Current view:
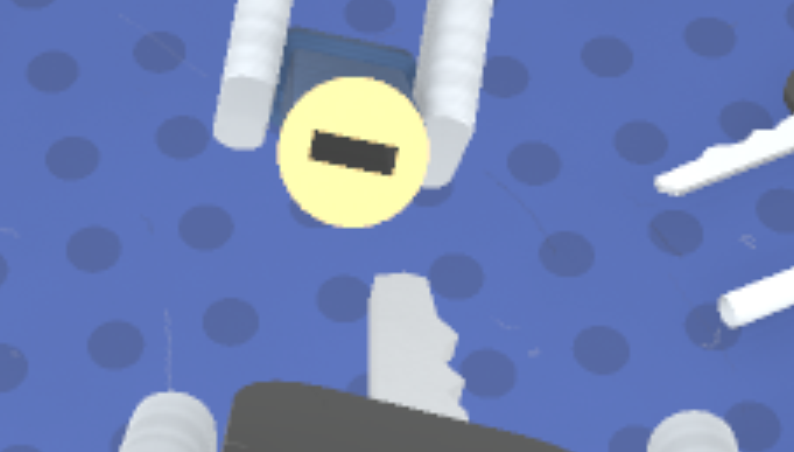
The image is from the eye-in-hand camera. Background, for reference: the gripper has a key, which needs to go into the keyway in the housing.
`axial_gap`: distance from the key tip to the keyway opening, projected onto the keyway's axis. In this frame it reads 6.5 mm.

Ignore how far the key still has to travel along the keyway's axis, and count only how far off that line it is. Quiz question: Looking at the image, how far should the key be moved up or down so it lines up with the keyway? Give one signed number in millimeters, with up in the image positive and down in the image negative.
+10 mm
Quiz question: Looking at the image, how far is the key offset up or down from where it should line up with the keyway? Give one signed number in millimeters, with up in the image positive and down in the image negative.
-10 mm
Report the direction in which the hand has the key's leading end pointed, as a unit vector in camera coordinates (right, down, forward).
[0.03, -0.39, 0.92]
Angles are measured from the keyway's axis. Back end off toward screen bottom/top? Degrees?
Toward screen bottom, 3.2°
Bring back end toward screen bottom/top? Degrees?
Toward screen top, 3.2°
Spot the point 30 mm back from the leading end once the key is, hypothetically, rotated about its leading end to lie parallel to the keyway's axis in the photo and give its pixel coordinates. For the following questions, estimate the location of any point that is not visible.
(437, 390)
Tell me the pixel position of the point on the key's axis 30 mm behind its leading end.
(418, 413)
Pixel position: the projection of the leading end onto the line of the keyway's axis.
(355, 167)
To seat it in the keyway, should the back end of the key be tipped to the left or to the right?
right
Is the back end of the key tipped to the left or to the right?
left
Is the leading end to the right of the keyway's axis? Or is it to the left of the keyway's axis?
Right
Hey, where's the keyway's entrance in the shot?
(353, 153)
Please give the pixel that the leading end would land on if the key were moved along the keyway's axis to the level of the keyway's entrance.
(407, 268)
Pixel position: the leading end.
(411, 286)
